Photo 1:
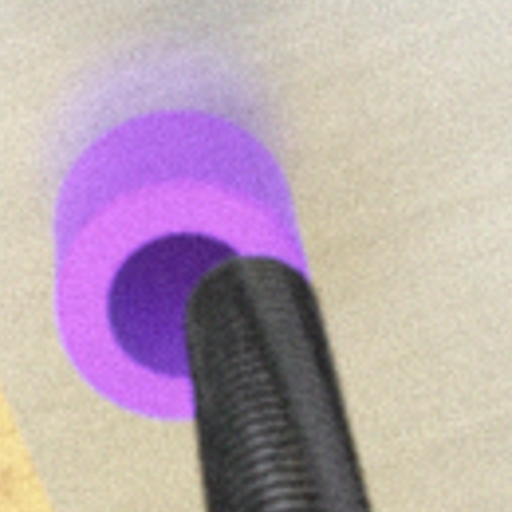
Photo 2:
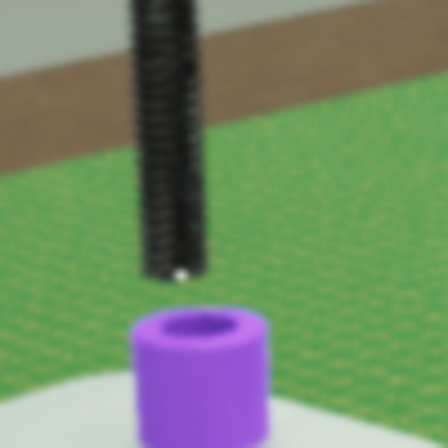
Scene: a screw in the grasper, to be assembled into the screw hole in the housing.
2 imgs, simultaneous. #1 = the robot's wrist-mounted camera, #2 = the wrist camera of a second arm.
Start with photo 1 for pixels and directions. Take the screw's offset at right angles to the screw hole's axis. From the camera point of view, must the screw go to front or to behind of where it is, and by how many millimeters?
To behind, 2 mm

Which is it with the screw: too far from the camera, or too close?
Too close to the camera, 2 mm.

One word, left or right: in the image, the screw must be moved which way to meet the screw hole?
left

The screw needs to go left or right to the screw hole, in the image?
Left

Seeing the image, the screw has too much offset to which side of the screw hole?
The right
